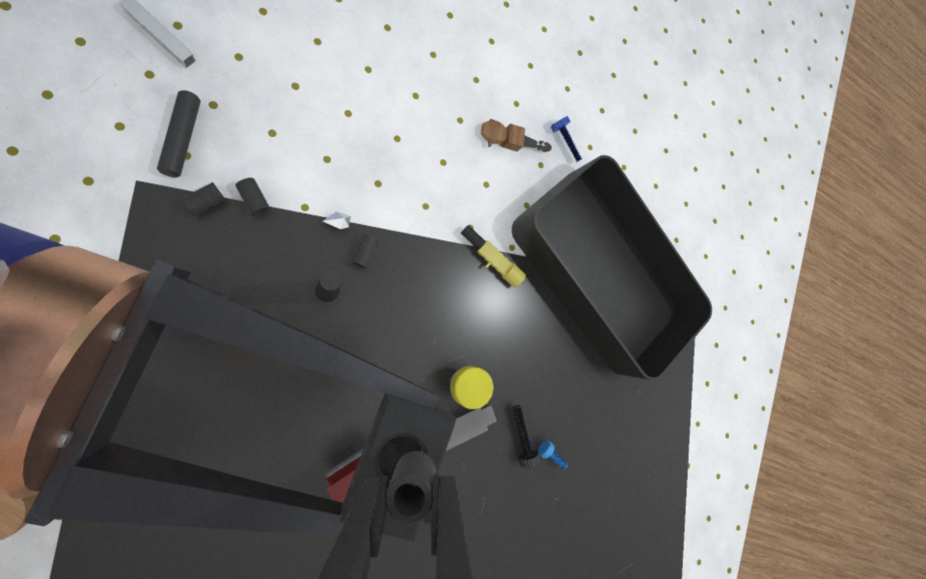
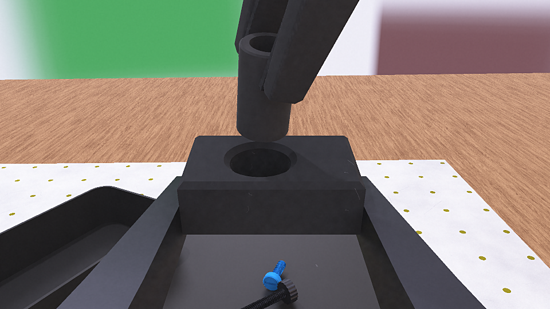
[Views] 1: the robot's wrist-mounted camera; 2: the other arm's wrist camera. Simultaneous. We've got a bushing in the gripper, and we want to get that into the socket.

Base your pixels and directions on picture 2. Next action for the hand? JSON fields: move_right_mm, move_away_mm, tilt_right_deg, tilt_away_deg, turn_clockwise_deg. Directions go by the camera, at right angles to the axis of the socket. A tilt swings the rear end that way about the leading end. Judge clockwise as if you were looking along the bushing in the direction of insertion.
{"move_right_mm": -0.7, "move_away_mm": -5.0, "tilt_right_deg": -4, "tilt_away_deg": 10, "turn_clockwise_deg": 0}
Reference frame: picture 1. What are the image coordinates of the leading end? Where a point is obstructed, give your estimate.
(415, 471)
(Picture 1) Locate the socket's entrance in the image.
(401, 460)
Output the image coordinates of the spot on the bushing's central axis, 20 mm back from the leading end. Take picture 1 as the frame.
(410, 493)
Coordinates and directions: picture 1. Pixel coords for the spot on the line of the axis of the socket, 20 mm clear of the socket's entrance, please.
(406, 478)
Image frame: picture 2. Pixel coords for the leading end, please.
(262, 126)
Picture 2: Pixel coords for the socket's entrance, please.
(260, 157)
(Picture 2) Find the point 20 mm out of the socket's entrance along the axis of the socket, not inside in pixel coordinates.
(259, 89)
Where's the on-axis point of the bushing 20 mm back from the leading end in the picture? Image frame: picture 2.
(267, 61)
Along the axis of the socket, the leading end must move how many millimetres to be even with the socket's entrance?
7 mm
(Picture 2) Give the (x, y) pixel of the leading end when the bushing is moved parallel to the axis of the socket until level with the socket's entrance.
(262, 149)
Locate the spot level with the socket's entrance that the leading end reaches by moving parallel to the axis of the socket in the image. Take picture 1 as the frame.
(413, 465)
